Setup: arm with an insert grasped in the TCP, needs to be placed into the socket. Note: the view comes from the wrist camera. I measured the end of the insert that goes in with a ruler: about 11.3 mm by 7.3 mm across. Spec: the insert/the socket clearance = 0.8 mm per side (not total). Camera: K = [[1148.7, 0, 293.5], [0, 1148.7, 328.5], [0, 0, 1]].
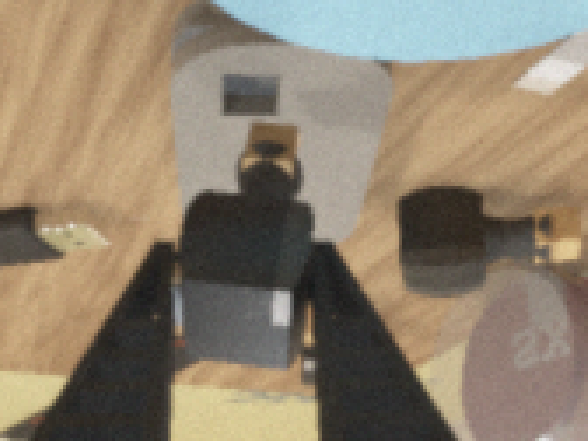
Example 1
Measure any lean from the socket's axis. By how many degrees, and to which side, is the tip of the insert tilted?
8.6° to the right
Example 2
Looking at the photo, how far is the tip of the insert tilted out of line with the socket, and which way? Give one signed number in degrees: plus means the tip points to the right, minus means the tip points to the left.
8.6°
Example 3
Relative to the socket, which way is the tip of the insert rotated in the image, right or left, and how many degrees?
Right, 8.6 degrees
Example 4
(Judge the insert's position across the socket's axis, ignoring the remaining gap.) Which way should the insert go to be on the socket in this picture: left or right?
left
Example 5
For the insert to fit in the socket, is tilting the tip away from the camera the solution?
No
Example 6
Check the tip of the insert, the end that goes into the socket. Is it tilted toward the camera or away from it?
Away from it
